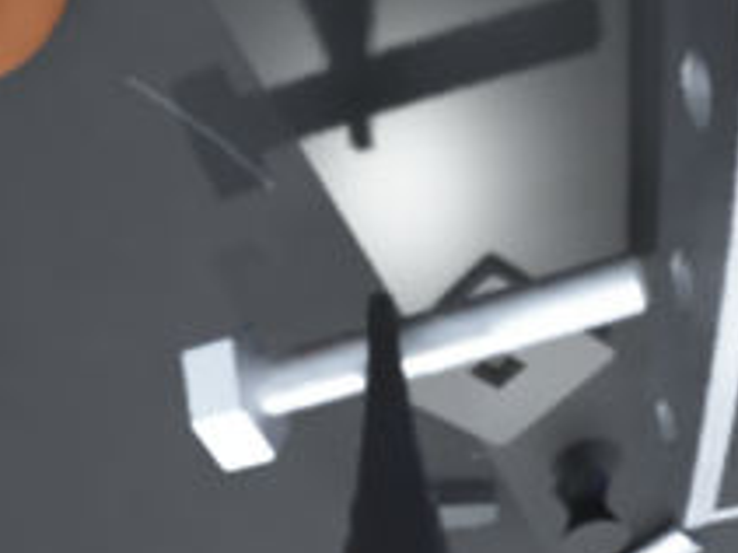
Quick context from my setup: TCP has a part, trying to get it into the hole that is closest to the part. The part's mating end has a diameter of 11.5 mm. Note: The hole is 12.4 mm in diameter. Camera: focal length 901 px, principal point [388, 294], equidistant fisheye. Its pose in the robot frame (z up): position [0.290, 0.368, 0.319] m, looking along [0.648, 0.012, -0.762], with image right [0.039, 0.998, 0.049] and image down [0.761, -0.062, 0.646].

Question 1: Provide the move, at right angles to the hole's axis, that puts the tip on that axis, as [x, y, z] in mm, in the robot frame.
[0.1, 0.0, 2.9]
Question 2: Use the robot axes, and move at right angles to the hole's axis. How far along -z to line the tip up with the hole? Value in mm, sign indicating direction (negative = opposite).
-2.9
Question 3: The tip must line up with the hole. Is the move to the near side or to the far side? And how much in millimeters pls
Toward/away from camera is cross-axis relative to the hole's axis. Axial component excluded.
Hard to tell from this view: somewhere between 8.0 mm to the near side and 3.0 mm to the far side. A closer look or another angle would help.
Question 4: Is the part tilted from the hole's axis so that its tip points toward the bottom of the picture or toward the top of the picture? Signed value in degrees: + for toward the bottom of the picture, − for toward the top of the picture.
-8
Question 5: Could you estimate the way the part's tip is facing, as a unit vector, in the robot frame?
[-0.28, 0.96, -0.01]
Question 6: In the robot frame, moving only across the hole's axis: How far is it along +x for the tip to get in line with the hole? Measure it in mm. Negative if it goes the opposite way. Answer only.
+0.1
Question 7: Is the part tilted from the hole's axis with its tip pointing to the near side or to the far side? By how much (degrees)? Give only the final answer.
7° to the near side
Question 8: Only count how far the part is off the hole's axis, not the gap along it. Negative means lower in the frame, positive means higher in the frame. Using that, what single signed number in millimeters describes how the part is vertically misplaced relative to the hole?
+2.0 mm
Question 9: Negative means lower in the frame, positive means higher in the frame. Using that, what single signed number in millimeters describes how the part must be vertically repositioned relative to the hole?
-2.0 mm
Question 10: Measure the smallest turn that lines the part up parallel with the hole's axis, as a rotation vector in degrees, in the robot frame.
[0, 0, -11]
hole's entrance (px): [683, 284]
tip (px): [643, 279]
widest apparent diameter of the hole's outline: 68 px
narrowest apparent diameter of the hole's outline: 18 px
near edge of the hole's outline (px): [692, 283]
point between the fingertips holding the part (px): [383, 341]
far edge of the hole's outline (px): [674, 285]
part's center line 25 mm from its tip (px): [512, 317]
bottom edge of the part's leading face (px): [648, 300]
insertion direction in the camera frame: [0.99, -0.14, -0.05]
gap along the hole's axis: 6.8 mm
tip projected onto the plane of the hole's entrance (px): [678, 273]
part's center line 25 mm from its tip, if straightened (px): [508, 298]
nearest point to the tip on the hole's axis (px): [647, 289]
